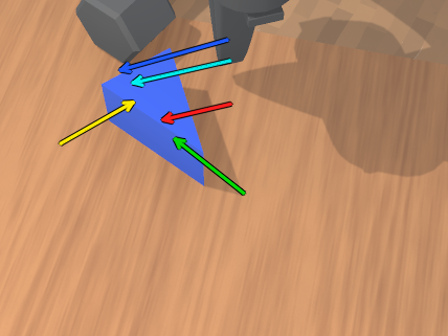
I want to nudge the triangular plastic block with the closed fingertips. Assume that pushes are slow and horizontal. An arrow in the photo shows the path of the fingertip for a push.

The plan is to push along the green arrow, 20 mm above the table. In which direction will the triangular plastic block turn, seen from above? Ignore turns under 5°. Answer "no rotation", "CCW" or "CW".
CW
